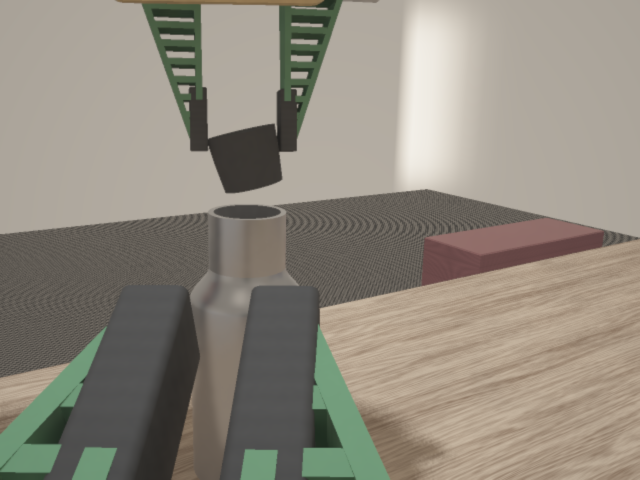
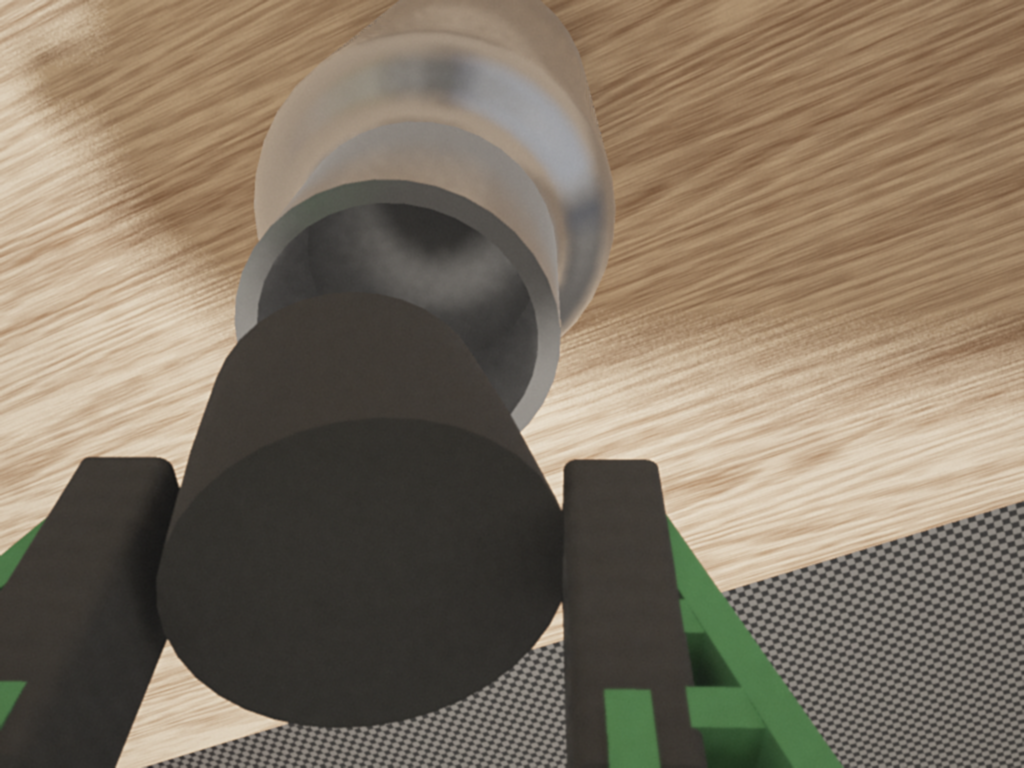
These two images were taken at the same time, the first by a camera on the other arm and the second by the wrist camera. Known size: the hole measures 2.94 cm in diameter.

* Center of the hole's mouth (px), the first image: (247, 211)
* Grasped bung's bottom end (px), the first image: (253, 185)
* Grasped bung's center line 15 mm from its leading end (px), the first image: (245, 152)
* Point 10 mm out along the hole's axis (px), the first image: (247, 189)
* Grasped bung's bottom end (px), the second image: (351, 414)
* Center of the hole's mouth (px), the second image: (397, 340)
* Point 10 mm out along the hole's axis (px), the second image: (383, 385)
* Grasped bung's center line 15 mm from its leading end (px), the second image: (364, 513)
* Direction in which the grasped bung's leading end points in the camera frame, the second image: [-0.21, -0.52, 0.83]
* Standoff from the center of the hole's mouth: 11.0 mm
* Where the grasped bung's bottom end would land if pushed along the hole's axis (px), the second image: (370, 363)
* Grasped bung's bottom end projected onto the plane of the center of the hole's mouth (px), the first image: (253, 210)
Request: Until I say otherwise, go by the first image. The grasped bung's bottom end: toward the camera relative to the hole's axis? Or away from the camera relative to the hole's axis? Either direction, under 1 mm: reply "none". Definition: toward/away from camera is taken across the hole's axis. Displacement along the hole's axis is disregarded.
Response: Away
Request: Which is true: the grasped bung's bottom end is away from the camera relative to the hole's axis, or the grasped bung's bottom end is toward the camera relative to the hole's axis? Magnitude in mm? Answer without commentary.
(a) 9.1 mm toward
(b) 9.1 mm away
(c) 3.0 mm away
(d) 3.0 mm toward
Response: c
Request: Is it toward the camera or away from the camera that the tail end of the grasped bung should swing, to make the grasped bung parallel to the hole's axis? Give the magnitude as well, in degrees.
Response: 2° toward
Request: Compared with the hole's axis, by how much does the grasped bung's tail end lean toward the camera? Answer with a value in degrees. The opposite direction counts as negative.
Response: -2
